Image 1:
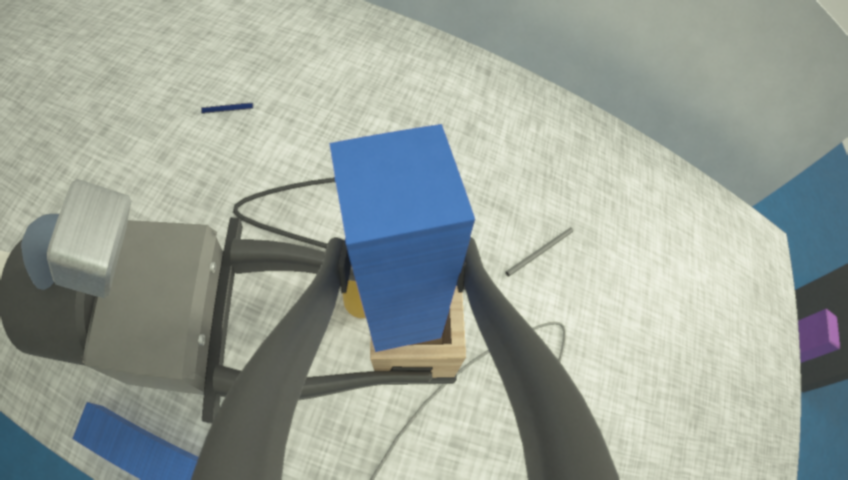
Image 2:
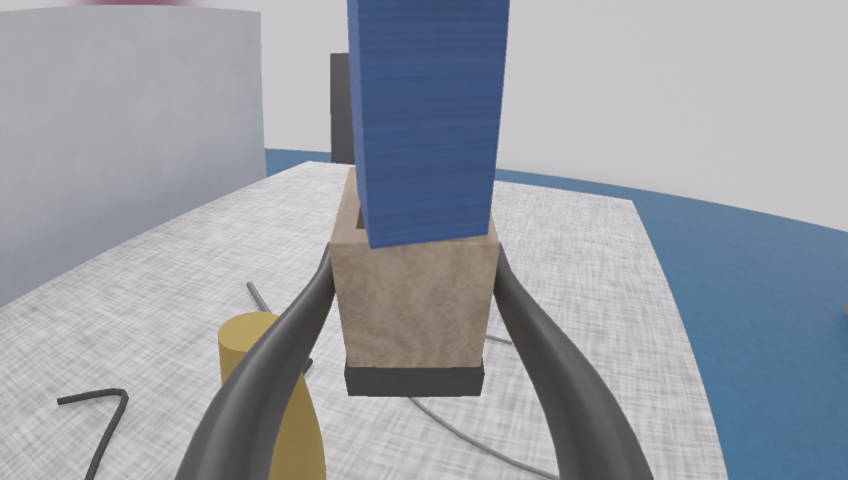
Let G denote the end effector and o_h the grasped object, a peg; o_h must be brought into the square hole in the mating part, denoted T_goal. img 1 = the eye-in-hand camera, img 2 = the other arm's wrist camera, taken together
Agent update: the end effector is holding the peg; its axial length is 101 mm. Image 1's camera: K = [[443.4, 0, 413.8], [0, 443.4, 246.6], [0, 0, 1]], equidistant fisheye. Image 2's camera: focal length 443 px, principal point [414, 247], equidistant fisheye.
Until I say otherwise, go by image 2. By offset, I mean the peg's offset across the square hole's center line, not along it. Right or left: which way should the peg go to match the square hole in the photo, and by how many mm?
Left, 1 mm
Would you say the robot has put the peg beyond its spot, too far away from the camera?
No
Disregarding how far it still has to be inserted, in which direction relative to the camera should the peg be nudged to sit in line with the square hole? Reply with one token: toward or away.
away
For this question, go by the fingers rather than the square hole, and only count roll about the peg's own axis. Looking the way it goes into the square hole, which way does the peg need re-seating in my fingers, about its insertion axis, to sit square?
Clockwise
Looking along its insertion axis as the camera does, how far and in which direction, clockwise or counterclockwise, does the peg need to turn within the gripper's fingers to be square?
It needs to turn 12° clockwise in the fingers.
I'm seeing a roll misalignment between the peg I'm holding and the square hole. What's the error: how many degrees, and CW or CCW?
12° CCW
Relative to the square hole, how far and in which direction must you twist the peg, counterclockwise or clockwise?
Twist it 12° clockwise.
